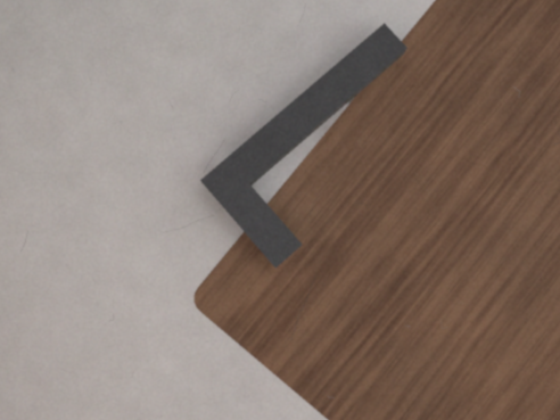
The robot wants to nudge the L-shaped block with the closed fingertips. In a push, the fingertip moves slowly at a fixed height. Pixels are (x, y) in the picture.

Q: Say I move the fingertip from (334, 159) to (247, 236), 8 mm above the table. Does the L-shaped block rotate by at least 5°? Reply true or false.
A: true
